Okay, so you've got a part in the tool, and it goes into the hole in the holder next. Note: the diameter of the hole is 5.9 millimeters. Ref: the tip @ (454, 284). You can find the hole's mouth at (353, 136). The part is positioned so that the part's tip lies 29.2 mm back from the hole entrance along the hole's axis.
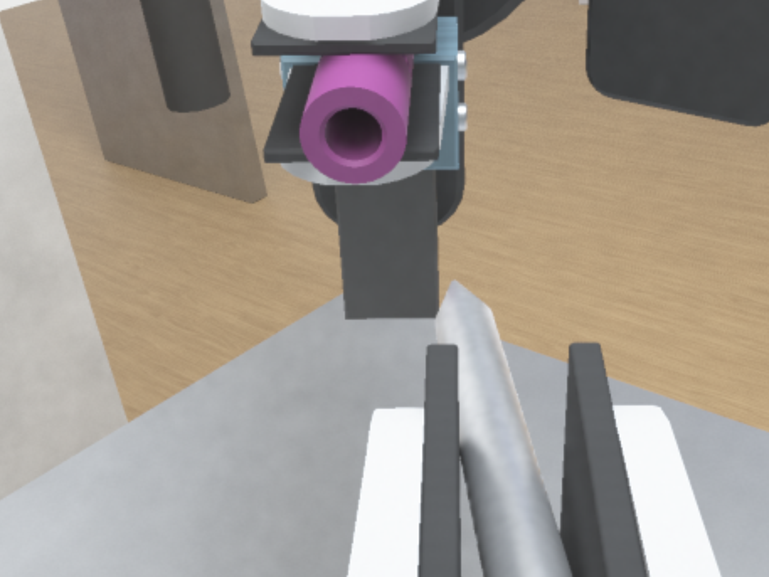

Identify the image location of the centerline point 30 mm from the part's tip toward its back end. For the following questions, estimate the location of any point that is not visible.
(518, 540)

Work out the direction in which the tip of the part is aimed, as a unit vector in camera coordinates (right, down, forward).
[-0.11, -0.41, 0.91]

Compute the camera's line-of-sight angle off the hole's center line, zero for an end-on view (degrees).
25 degrees

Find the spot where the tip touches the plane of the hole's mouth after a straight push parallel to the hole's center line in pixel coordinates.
(454, 127)

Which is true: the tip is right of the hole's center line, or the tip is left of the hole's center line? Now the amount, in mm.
right, 10 mm

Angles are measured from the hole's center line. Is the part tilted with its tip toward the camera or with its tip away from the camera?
It's tilted 7° with its tip away from the camera.

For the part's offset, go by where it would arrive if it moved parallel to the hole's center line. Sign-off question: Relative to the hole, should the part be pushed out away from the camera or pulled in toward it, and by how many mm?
Out away from the camera, 2 mm

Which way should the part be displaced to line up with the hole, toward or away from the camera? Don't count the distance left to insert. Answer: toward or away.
away

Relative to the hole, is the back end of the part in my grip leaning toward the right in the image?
Yes

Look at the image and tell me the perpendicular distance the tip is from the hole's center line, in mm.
10 mm

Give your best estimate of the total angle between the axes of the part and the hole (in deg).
9 degrees
